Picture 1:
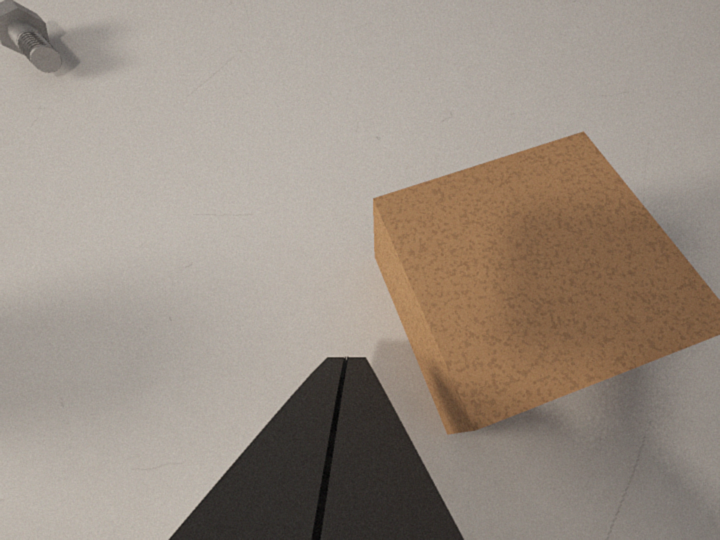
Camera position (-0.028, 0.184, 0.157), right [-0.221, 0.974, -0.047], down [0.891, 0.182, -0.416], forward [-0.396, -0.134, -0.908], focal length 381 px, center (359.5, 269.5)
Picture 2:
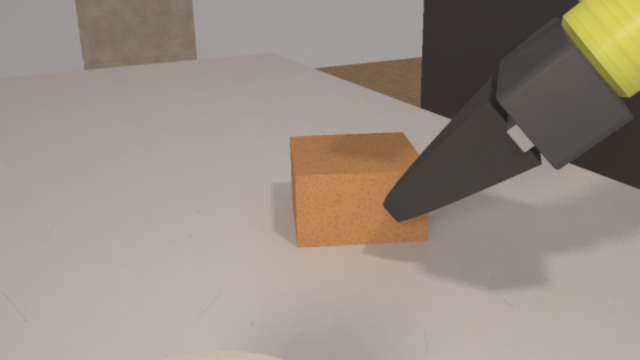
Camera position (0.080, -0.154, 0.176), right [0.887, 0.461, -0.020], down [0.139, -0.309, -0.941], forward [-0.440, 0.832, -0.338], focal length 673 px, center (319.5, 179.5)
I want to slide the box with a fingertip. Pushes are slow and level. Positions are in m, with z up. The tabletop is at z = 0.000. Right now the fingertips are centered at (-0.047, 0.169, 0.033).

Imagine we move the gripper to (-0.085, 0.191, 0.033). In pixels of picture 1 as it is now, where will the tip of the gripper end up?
(432, 277)

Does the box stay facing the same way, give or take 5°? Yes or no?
No
